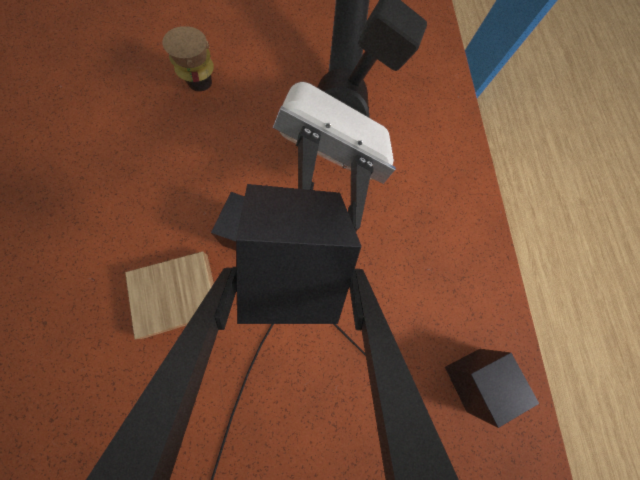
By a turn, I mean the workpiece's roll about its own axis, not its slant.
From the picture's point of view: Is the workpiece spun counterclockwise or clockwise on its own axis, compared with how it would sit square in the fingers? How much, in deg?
Clockwise, 7.6°
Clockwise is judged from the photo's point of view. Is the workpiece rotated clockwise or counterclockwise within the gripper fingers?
Clockwise
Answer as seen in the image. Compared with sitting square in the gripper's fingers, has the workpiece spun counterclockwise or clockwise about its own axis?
Clockwise
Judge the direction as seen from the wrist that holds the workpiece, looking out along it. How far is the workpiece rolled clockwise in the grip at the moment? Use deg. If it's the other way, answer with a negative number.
7.6
